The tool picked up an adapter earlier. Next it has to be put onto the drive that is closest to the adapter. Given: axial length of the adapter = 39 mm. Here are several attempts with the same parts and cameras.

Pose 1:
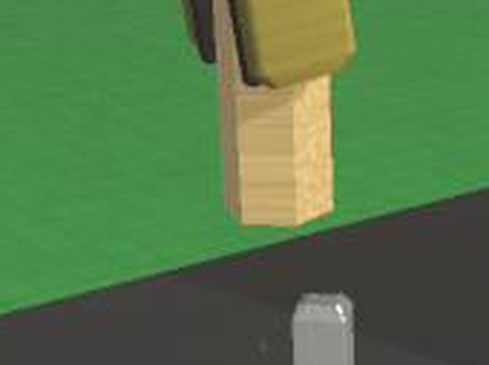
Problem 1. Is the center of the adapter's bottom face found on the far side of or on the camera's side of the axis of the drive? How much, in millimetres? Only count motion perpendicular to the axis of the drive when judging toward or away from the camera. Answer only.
0.8 mm to the far side
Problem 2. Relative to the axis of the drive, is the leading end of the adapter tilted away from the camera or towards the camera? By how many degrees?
0°
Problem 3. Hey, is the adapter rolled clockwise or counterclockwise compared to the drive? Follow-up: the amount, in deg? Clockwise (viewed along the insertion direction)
1° clockwise
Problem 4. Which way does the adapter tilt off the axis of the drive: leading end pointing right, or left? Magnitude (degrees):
0°
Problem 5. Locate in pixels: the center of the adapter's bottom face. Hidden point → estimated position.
(278, 210)
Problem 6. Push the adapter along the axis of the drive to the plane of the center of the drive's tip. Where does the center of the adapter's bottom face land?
(282, 298)

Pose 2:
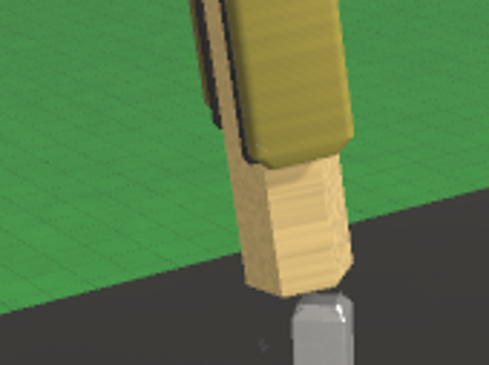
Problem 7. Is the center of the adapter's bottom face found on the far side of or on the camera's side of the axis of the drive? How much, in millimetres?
1.7 mm to the far side
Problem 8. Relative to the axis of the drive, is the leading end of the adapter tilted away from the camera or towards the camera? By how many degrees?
3° away
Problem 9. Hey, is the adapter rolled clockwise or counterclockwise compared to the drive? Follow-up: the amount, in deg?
20° counterclockwise
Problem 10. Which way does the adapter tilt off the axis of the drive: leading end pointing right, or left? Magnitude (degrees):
5° right
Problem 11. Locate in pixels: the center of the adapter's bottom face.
(300, 275)
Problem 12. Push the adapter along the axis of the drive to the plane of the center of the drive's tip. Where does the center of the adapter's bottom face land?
(300, 295)

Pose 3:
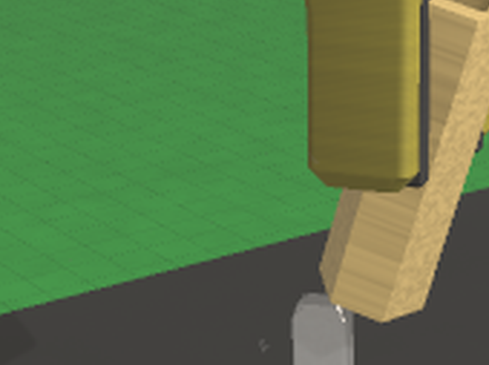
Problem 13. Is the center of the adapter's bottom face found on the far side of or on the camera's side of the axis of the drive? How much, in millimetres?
3.4 mm to the camera's side
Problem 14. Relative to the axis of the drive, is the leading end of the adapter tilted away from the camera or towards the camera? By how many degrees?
14° away
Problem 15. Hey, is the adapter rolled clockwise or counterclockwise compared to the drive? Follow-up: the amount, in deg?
9° clockwise
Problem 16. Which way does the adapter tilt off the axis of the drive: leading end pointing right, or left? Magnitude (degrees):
15° left
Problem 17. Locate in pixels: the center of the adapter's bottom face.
(370, 290)
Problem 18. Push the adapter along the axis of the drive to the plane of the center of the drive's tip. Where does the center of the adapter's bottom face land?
(370, 308)

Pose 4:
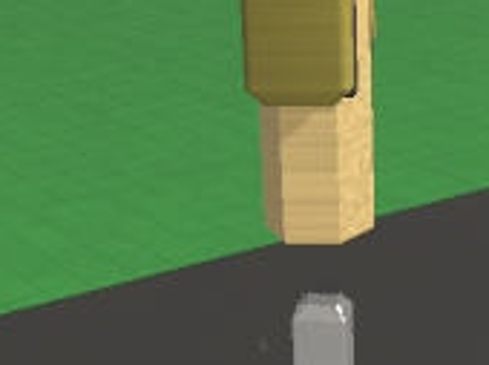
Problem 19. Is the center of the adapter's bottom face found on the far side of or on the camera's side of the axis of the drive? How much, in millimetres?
0.0 mm
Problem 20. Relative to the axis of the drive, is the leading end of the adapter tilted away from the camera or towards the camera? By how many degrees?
0°
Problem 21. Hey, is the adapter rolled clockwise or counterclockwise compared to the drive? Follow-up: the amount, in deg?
0°
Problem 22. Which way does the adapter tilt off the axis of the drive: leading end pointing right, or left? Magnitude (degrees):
0°
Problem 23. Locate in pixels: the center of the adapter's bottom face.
(319, 228)
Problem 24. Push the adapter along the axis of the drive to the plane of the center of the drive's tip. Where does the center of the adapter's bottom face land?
(321, 299)

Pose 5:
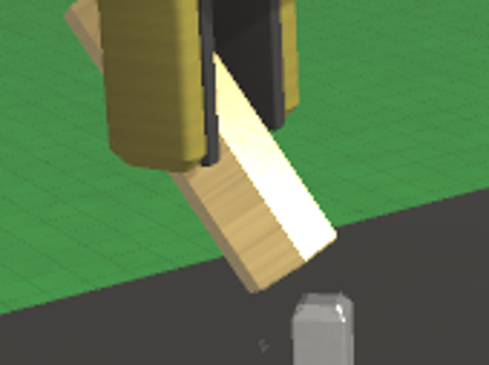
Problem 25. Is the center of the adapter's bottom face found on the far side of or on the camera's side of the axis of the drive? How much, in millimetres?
2.2 mm to the far side
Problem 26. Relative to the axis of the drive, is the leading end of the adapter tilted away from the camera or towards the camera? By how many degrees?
16° towards
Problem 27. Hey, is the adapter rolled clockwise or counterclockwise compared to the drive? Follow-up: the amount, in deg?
0°
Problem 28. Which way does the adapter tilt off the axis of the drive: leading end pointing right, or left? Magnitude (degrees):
31° right
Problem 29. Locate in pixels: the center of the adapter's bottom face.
(293, 266)
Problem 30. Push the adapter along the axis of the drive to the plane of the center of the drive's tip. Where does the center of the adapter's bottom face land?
(295, 293)

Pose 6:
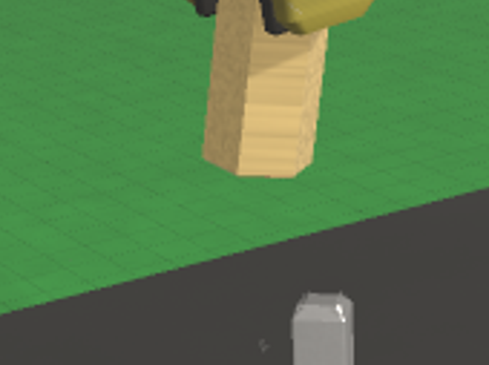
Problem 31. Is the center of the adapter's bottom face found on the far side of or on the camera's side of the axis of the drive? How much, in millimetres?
0.9 mm to the far side
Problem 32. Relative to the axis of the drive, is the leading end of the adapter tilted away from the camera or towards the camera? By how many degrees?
0°
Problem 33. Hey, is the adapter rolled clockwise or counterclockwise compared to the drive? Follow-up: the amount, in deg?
19° counterclockwise
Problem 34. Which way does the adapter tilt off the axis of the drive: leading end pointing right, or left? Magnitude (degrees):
9° left
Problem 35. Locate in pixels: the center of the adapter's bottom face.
(256, 162)
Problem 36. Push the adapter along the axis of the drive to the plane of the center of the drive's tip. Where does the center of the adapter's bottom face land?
(263, 299)

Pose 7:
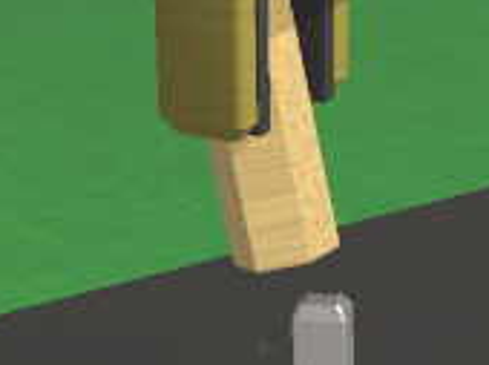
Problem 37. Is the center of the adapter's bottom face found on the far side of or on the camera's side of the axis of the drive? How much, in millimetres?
5.3 mm to the far side
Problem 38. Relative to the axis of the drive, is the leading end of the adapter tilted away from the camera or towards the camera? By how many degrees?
7° towards
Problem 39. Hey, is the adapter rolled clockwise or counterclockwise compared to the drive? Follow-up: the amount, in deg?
5° counterclockwise
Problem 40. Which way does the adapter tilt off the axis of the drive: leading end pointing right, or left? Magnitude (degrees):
9° right
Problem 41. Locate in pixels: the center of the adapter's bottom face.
(287, 257)
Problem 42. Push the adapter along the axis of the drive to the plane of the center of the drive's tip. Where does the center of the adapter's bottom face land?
(288, 284)

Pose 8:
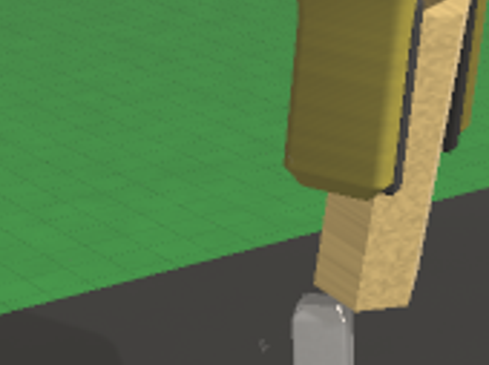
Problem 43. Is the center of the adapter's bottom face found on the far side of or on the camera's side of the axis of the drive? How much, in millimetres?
0.3 mm to the camera's side
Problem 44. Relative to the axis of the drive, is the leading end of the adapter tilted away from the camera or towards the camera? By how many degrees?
18° away
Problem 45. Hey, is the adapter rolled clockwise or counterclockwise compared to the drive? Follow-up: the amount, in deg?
33° clockwise
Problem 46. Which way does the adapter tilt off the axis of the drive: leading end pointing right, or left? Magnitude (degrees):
9° left
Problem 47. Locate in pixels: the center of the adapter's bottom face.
(365, 280)
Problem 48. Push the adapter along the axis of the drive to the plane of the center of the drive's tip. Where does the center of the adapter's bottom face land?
(365, 298)
